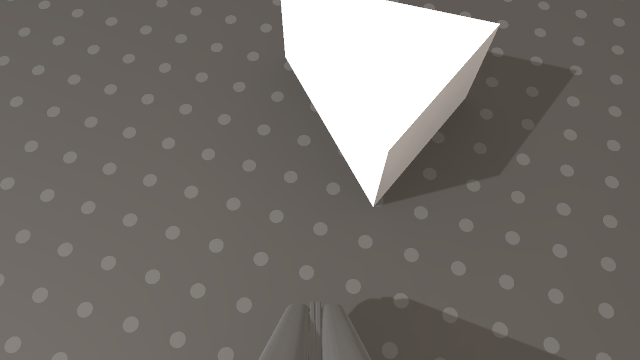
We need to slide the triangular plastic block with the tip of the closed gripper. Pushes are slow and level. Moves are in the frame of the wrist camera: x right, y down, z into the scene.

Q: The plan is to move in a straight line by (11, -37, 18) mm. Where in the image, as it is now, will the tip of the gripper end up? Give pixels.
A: (362, 141)

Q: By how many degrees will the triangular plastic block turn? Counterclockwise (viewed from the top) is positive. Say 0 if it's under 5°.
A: 17
